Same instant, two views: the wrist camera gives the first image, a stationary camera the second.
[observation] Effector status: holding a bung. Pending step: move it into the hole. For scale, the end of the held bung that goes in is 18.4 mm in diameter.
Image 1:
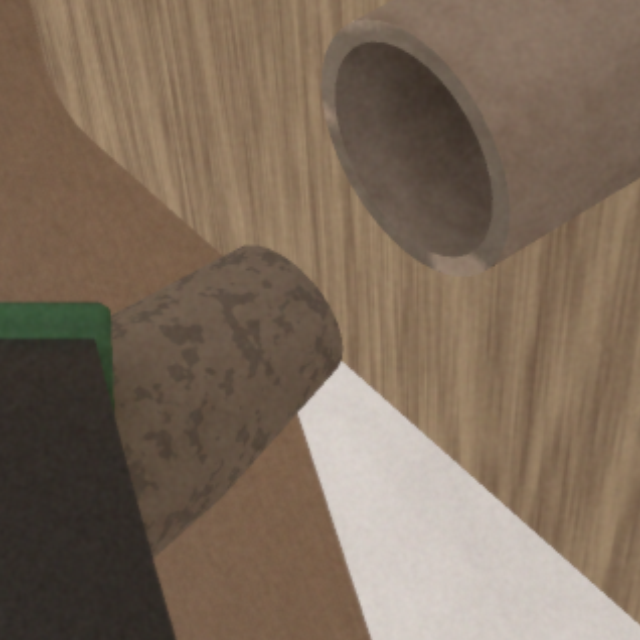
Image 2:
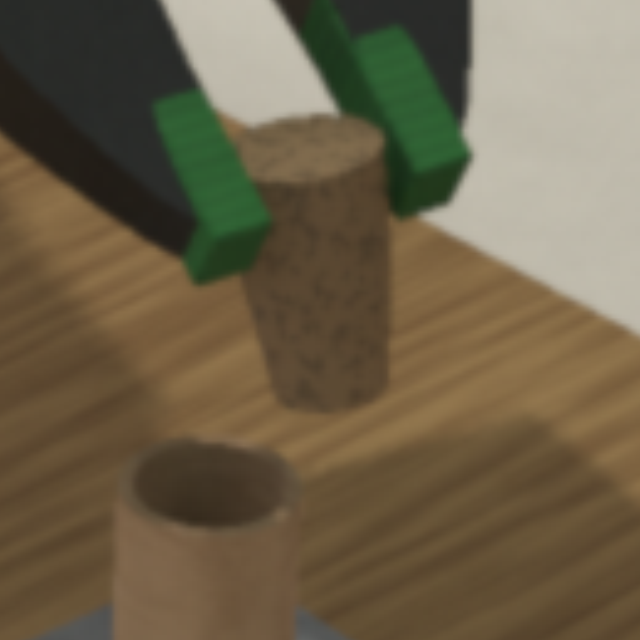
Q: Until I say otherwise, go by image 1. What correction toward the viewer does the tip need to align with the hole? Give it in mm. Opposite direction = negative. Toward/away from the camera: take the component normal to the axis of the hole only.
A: 14.7
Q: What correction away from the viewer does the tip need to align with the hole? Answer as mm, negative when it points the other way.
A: -14.7
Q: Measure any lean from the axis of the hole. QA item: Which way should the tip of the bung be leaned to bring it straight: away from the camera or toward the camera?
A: The tip should be leaned 8.6° toward the camera.
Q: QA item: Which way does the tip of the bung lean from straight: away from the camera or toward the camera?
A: The tip leans 8.6° away from the camera.
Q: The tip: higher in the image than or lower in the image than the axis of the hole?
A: Lower
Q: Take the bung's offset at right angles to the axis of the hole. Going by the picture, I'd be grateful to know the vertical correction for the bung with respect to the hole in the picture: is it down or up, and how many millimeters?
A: Up, 6.3 mm
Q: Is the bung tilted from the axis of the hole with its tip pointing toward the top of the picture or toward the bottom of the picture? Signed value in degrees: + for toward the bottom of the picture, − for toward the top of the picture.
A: -6.4
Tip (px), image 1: [282, 312]
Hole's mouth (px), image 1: [409, 152]
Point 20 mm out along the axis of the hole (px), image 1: [203, 270]
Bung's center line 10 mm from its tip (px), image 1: [203, 374]
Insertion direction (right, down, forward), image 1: [0.85, -0.49, 0.18]
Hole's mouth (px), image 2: [210, 485]
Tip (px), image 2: [331, 387]
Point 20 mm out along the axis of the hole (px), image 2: [216, 345]
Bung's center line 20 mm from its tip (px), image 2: [312, 239]
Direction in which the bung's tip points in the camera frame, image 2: [0.14, 0.91, 0.39]
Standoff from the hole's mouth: 10.1 mm
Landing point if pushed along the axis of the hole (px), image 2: [327, 457]
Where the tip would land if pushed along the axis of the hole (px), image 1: [373, 259]
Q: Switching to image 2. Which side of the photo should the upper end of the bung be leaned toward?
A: The right.
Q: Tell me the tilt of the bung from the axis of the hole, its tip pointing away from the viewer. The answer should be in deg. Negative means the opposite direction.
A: -5.7
